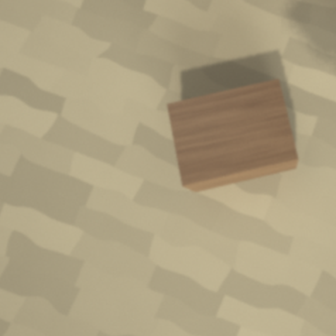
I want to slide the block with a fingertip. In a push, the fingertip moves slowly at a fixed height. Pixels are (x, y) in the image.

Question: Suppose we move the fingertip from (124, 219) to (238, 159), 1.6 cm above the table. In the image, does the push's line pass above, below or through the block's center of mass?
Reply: Below it

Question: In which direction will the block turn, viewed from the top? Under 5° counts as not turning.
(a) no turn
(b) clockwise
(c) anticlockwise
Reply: c
